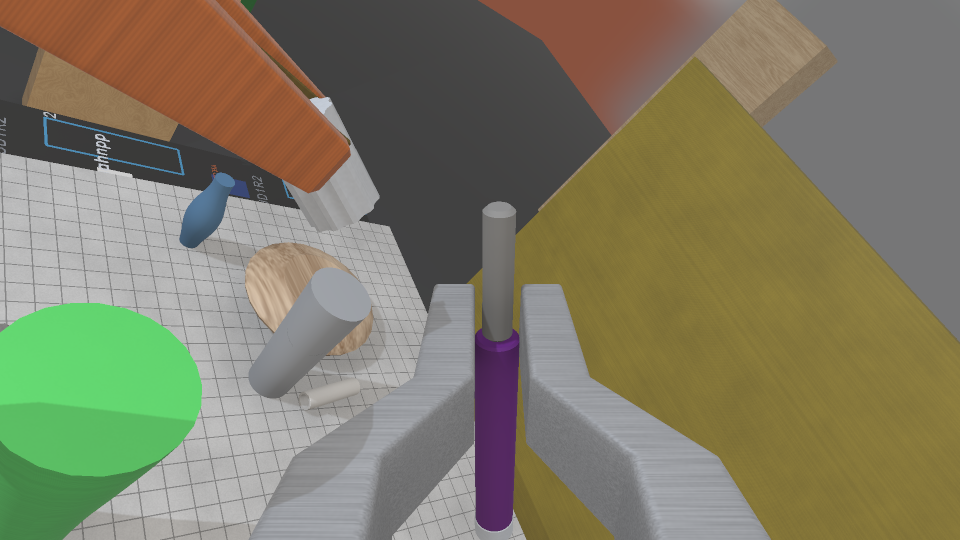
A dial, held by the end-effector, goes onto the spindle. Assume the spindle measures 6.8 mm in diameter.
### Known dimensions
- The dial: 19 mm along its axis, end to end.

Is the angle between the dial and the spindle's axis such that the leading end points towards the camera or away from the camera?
Away
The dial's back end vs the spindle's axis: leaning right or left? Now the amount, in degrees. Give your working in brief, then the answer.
Leading end at (344, 208)
10 mm back along its center line: (320, 164)
If it were straight, that would be at (338, 158)
The difference has a component of 18.6 px left
At about 5.64 px/mm, that's 18.6 / 5.64 = 3.3 mm
Its back end leans asin(3.3 / 10) = 19° that way, so its leading end points right
Answer: Left, 19°
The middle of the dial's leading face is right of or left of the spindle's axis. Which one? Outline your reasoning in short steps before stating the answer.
Leading end at (344, 208), spindle at (499, 206)
Gap along the axis ≈ 2.5 mm
Pushed straight on, it lands at (346, 221)
Its miss has a component of 153.4 px left
Scale that way ≈ 5.12 px/mm
Offset = 153.4 / 5.12 = 30.0 mm
Answer: Left
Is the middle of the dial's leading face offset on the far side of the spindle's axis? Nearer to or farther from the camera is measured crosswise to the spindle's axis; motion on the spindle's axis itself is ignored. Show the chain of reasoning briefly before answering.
Leading end at (344, 208), spindle at (499, 206)
Gap along the axis ≈ 2.5 mm
Pushed straight on, it lands at (346, 221)
Its miss has a component of 8.3 px towards the camera
Scale that way ≈ 2.13 px/mm
Offset = 8.3 / 2.13 = 3.9 mm
Answer: No
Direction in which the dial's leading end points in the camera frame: [0.32, 0.74, 0.59]
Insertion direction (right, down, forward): [0.00, 0.87, 0.50]
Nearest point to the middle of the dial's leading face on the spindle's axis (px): (499, 194)
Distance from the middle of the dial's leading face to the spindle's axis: 30.2 mm
